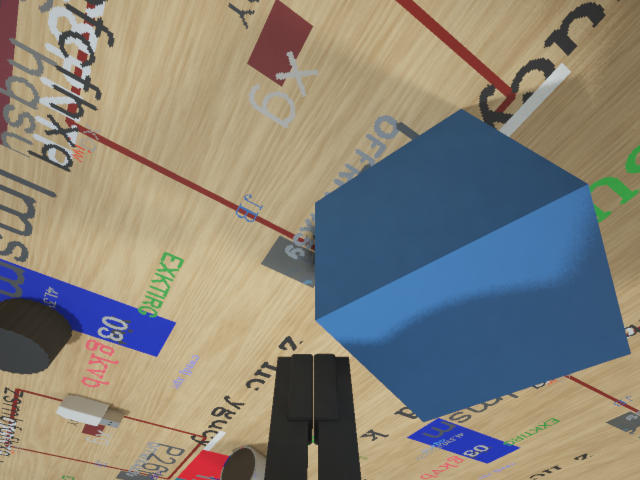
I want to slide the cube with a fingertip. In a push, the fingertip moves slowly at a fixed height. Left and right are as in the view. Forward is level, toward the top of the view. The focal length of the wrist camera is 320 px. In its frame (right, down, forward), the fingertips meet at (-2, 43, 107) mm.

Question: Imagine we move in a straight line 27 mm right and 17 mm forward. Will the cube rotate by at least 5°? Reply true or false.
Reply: false
